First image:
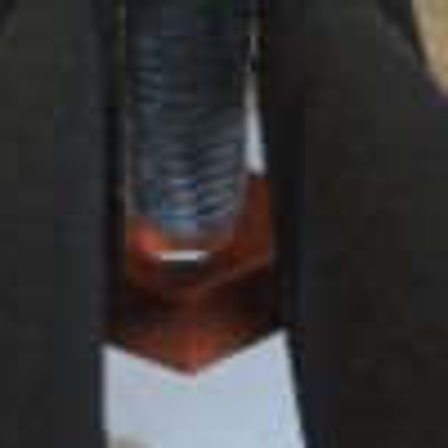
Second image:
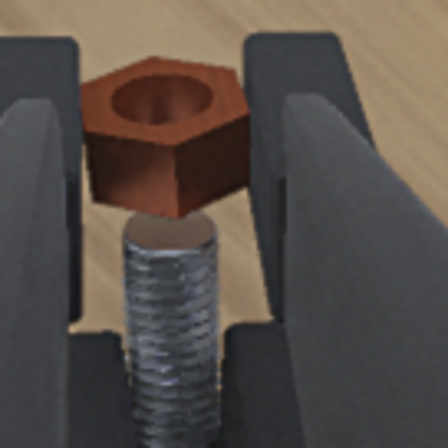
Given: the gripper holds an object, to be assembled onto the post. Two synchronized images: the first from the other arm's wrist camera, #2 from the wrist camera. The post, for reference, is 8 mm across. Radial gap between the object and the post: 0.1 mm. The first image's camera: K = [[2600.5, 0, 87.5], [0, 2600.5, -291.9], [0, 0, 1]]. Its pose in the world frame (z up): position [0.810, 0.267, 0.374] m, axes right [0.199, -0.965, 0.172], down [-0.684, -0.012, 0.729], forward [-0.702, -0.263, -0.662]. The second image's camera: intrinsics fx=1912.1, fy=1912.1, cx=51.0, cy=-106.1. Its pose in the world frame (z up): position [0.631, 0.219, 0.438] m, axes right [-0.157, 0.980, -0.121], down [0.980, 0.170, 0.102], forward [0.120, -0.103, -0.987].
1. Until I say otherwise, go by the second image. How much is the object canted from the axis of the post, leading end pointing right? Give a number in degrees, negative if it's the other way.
3
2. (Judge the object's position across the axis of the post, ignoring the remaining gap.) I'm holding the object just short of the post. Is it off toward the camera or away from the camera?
It's off away from the camera.
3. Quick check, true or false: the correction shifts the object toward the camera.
True
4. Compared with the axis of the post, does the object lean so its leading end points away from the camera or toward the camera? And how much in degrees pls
Away, 3°
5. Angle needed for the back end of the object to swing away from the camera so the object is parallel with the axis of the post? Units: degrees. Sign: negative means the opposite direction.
3
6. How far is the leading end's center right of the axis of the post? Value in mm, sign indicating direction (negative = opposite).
-0.1
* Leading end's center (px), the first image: [180, 216]
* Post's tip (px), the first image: [183, 195]
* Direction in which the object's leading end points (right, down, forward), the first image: [-0.06, -0.86, -0.51]
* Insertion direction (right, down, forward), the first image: [-0.01, -0.84, -0.55]
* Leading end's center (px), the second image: [167, 172]
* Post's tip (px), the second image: [170, 227]
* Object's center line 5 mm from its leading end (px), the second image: [163, 118]
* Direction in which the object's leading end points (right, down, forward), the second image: [0.09, 0.92, 0.38]
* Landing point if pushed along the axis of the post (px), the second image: [168, 214]
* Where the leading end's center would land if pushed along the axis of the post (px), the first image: [181, 173]
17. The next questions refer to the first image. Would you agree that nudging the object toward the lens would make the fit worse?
No
